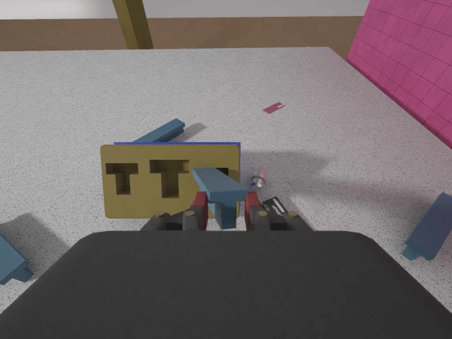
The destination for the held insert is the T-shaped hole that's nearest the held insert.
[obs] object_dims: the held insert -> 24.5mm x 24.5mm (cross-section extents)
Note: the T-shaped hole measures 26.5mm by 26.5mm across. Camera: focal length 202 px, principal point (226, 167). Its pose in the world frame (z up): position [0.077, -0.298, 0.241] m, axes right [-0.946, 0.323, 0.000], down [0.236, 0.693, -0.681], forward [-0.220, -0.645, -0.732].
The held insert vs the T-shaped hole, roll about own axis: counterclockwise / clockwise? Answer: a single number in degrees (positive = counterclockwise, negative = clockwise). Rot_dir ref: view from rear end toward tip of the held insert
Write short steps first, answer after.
Across its tip, its midline runs from (193, 179) to (214, 178)
Matched to the T-shaped hole, that would run from (193, 179) to (214, 178)
So it's rolled about 0°
So: 0
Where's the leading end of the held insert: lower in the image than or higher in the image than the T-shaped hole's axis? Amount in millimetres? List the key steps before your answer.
Tip at (203, 178), T-shaped hole at (216, 179)
Gap along the axis ≈ 4.9 mm
Pushed straight in, it lands at (204, 177)
Its miss has a component of 1.3 px up in the image
Scale that way ≈ 0.86 px/mm
Offset = 1.3 / 0.86 = 1.5 mm
So: Higher, 1.5 mm
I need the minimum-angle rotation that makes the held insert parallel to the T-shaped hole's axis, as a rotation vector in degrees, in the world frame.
[3, 9, -11]
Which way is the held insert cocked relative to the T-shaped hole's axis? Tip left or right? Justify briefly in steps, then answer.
Tip at (203, 178)
50 mm back along its center line: (211, 188)
If it were straight, that would be at (197, 188)
The difference has a component of 14.1 px right
At about 1.13 px/mm, that's 14.1 / 1.13 = 12.5 mm
Its rear end leans asin(12.5 / 50) = 14° that way, so its tip points left
So: Left
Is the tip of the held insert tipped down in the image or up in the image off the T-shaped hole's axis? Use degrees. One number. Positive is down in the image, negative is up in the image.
0
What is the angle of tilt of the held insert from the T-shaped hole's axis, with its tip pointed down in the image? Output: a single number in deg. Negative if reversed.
0
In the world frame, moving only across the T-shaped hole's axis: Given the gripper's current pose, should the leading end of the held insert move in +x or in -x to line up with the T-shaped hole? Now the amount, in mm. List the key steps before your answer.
Move right ≈ 14.6 mm, along [-0.95, 0.32, 0.00]
Move down in the image ≈ 1.5 mm, along [0.21, 0.61, -0.76]
x: 14.6 × -0.95 + 1.5 × 0.21 = -13.6 mm
So: -x, 13.6 mm
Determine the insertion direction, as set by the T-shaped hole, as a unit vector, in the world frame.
[-0.25, -0.72, -0.64]
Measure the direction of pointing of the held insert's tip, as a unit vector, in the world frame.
[0.00, -0.79, -0.62]
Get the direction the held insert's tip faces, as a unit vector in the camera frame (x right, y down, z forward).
[-0.25, -0.12, 0.96]
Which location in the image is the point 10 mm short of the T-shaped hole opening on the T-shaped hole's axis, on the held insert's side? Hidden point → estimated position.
(216, 180)
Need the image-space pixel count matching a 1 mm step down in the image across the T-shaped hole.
0.9
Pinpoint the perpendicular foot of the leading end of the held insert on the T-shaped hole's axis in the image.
(216, 179)
